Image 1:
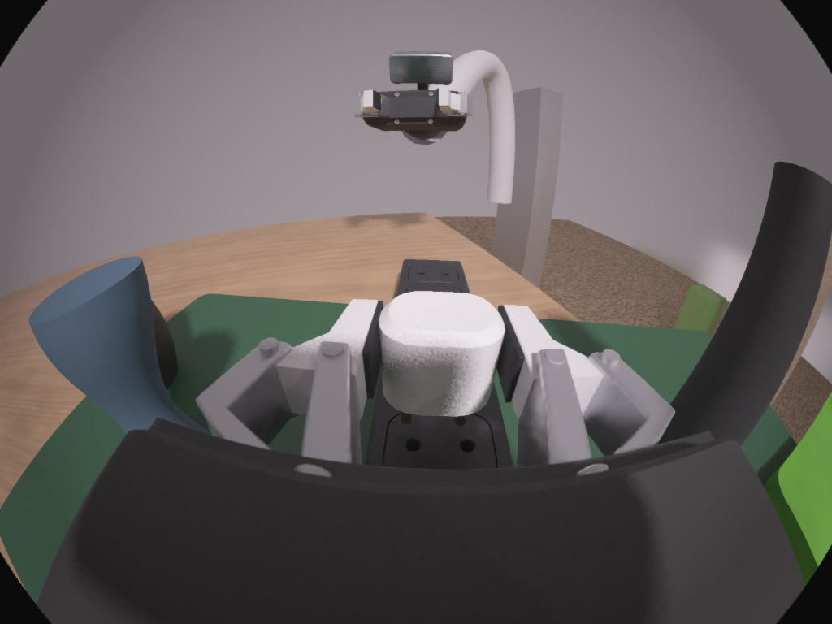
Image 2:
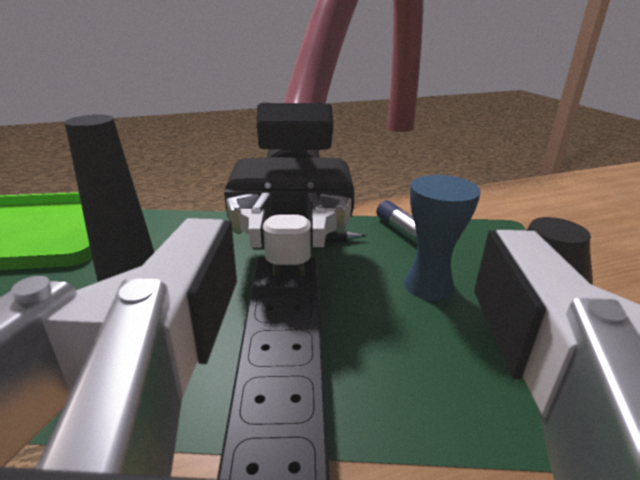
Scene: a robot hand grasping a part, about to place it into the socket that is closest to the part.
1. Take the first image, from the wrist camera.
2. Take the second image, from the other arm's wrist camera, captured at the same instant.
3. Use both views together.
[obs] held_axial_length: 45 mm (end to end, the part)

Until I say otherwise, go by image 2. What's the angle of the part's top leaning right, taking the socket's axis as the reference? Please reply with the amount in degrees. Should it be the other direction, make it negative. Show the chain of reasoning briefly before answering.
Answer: Leading end at (288, 275)
30 mm back along its center line: (287, 240)
If it were straight, that would be at (287, 240)
The difference has a component of 0.0 px left
At about 1.41 px/mm, that's 0.0 / 1.41 = 0.0 mm
Its top leans asin(0.0 / 30) = 0° that way
Answer: 0
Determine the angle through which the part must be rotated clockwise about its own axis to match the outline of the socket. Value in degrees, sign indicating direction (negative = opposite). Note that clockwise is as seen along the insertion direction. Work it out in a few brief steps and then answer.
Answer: Across its leading end, its midline runs from (273, 275) to (304, 274)
Matched to the socket, that would run from (273, 275) to (304, 274)
So it's rolled about 0°
Answer: 0
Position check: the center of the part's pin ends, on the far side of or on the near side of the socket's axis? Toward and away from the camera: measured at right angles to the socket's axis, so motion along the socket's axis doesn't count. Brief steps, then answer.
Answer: Image 2: leading end at (288, 275), socket at (285, 275)
Image 1: leading end at (433, 421), socket at (440, 445)
Let g be the gap along the axis, d the offset away from image 2's camera, and s the offset to the right in image 2
s ≈ 2.4 mm
In image 2 it looks 0.4 mm out along the axis: 0.82 g + 0.57 d = 0.4
In image 1 it looks 8.2 mm out along the axis: 0.57 g - 0.81 d - 0.16 s = 8.2
Solving: g = 5.3 mm, d = -6.9 mm
Answer: near side
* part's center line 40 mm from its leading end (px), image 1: (441, 325)
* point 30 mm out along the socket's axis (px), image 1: (448, 384)
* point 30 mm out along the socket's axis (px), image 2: (284, 241)
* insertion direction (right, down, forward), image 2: [-0.01, 0.87, 0.49]
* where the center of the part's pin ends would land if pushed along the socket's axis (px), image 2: (288, 280)
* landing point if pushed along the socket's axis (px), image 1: (432, 430)
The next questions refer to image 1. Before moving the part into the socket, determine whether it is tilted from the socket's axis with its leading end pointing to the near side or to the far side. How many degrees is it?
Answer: 0°
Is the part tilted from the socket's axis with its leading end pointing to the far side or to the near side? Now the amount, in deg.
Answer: 0°
